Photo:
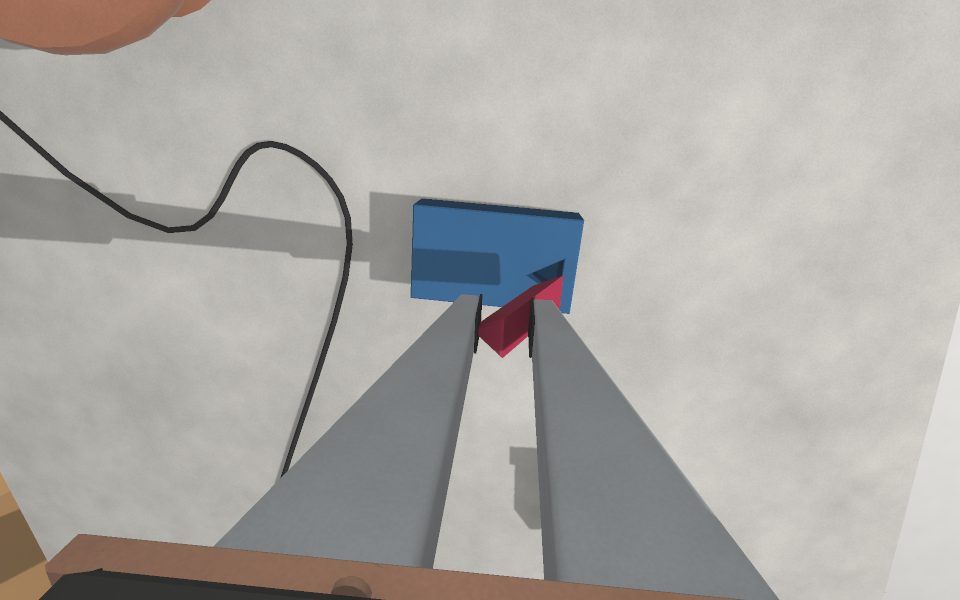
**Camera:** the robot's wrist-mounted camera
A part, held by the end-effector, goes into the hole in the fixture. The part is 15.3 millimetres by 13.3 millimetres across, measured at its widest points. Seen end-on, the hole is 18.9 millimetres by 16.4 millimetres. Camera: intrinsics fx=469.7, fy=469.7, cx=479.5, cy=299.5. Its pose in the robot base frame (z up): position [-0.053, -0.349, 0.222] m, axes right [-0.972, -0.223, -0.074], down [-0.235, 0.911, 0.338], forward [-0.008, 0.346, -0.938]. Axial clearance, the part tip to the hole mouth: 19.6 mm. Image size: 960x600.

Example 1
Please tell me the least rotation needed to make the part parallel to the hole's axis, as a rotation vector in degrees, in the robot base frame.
[9, -26, 0]
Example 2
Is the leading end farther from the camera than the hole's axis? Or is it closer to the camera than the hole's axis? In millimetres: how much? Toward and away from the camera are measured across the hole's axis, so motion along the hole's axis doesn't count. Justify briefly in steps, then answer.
Leading end at (552, 289), hole at (549, 277)
Gap along the axis ≈ 19.6 mm
Pushed straight in, it lands at (549, 276)
Its miss has a component of 1.8 px closer to the camera
Scale that way ≈ 2.04 px/mm
Offset = 1.8 / 2.04 = 0.9 mm
=> 0.9 mm closer
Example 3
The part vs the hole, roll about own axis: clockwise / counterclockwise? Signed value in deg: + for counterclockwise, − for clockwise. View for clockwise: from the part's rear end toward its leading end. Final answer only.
2
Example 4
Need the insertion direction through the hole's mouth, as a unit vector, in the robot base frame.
[0.00, 0.00, -1.00]
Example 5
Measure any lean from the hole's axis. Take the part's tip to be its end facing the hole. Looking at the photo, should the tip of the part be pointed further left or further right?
It should be pointed further left.
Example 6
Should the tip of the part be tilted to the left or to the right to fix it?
The tip should be tilted to the left.
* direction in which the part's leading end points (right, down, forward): [0.53, -0.33, 0.78]
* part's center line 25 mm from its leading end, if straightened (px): (557, 310)
